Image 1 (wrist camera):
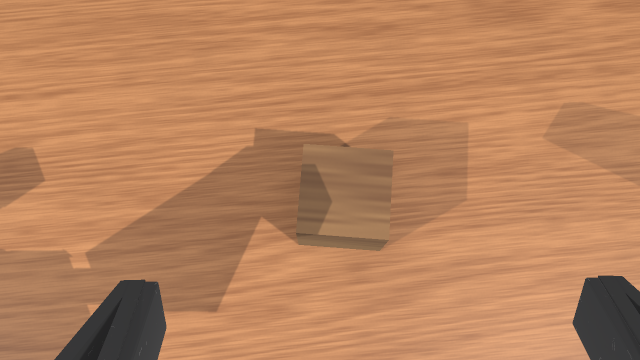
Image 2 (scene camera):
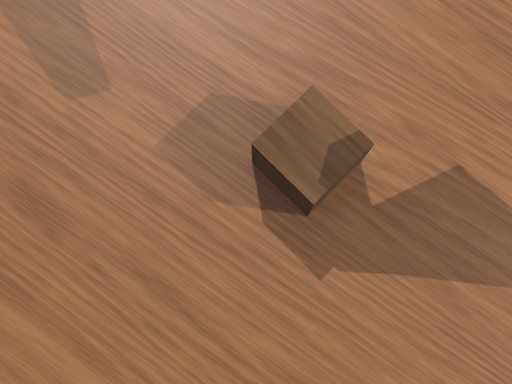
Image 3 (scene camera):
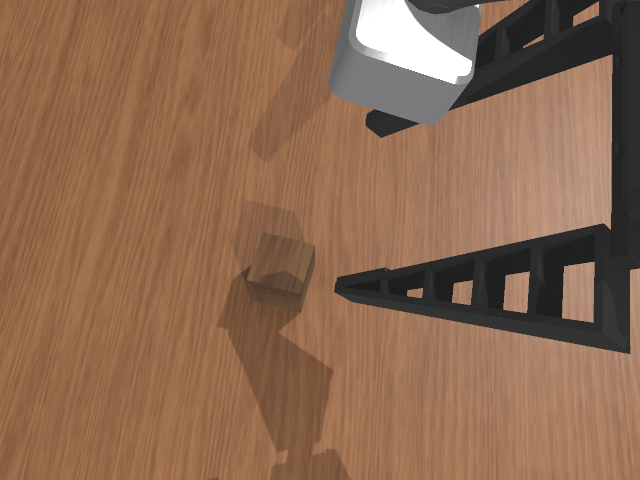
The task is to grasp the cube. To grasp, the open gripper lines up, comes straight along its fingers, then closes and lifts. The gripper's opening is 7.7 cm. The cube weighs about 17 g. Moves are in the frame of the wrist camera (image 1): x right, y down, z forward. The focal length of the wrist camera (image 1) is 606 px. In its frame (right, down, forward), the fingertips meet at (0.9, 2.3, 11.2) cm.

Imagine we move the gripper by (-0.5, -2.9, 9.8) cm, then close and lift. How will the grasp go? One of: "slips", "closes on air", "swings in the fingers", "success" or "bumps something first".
success
